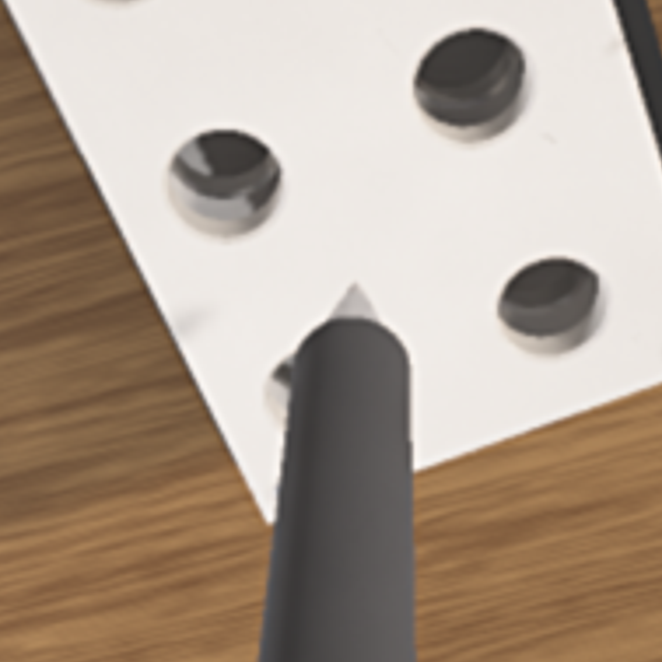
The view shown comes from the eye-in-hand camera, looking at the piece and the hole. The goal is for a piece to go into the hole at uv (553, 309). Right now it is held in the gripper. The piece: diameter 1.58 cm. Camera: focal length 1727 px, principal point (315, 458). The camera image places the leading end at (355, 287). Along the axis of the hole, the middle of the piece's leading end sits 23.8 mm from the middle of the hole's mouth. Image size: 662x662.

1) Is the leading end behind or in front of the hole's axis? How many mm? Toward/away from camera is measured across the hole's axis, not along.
In front, 26.0 mm

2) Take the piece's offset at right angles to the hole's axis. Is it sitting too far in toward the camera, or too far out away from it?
Too far in toward the camera

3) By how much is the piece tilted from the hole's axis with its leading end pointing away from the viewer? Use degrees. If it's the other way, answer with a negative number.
+4

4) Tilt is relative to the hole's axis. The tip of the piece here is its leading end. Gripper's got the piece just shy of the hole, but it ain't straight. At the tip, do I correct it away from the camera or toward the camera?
Toward
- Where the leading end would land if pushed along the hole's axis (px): (344, 220)
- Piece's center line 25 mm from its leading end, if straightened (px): (369, 370)

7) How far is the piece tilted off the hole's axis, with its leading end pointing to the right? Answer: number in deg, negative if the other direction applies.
+5

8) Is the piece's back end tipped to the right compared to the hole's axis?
No
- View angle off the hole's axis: 29 degrees
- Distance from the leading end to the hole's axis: 38.5 mm
